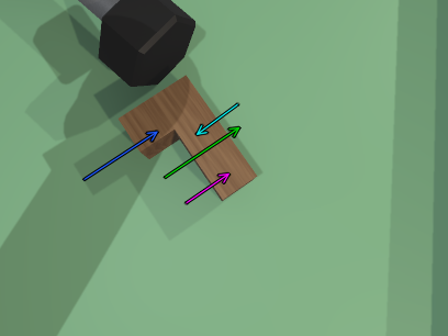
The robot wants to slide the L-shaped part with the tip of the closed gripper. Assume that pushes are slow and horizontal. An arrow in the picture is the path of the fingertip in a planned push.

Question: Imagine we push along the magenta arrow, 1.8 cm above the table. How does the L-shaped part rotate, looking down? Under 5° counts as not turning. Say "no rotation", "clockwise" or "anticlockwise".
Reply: anticlockwise
